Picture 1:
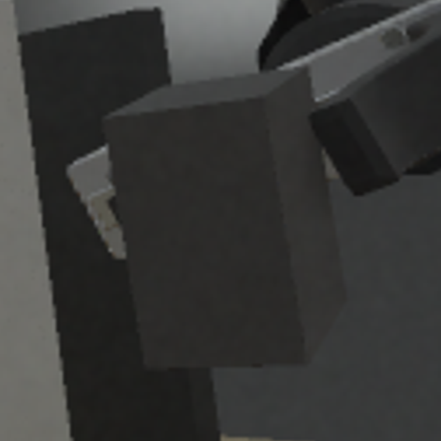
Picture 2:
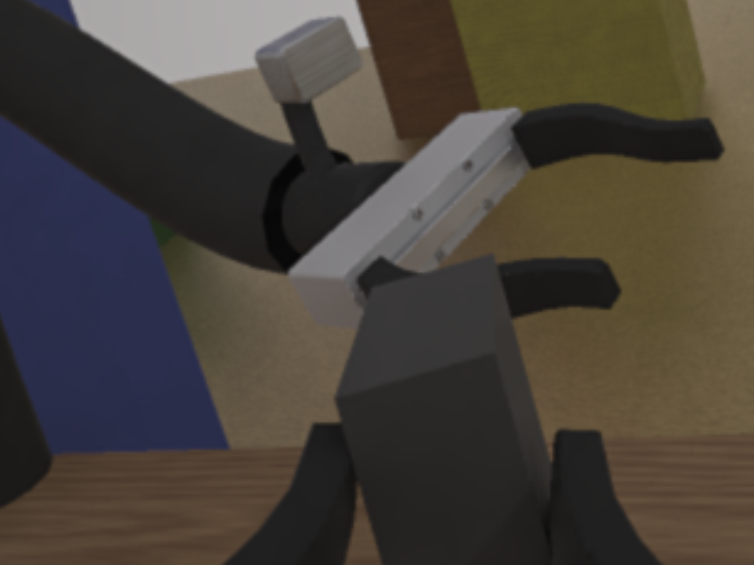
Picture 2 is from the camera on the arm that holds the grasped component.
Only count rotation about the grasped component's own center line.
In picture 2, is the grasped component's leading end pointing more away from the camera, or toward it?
Away
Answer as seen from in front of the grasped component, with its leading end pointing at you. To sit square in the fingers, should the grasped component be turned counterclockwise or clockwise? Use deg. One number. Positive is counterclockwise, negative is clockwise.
19
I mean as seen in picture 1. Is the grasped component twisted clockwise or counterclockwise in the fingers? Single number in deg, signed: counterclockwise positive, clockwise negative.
-19
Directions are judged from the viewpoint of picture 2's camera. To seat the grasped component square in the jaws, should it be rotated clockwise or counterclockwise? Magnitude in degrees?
Clockwise, 19°
